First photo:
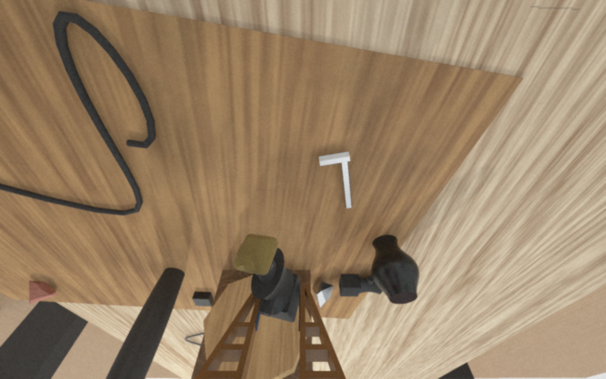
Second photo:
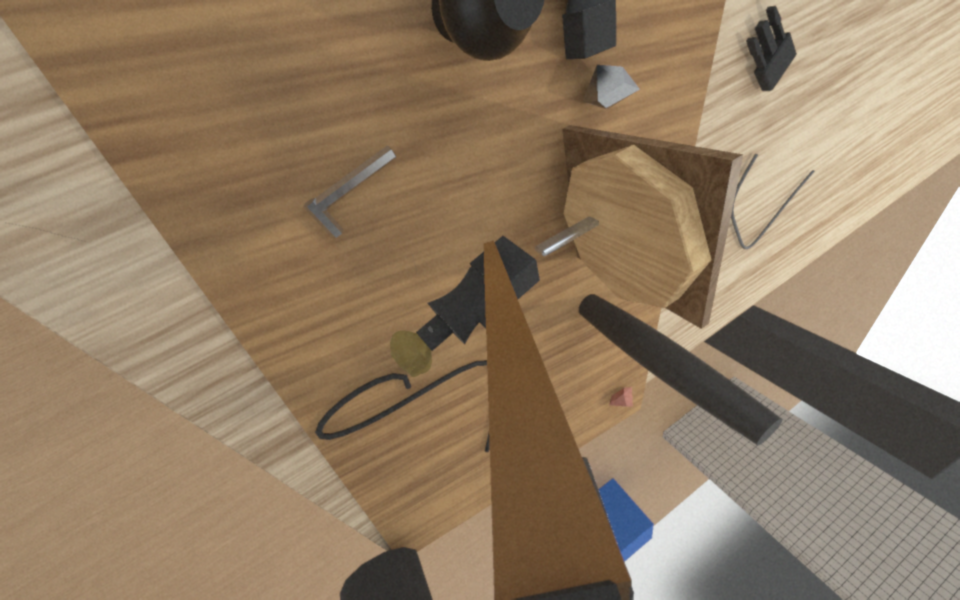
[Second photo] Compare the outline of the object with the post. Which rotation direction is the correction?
Counterclockwise
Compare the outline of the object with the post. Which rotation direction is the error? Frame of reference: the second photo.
Clockwise
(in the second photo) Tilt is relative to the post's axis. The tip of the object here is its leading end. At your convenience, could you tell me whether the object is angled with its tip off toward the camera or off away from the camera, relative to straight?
Toward
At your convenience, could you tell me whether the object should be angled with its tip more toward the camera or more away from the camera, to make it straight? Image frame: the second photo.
Away
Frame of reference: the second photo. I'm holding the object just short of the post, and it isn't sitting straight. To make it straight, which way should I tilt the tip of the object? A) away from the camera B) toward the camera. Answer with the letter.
A
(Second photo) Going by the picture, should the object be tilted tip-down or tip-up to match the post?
tip-down
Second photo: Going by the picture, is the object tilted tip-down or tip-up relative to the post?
tip-up
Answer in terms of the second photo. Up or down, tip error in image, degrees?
Up 11°
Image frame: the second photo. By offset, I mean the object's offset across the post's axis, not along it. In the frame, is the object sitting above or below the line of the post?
Above
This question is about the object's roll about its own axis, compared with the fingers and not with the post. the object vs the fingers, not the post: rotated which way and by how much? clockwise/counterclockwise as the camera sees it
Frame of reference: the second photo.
clockwise, 15°
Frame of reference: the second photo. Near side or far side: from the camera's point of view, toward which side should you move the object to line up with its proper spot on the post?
Far side
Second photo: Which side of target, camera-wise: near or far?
Near.
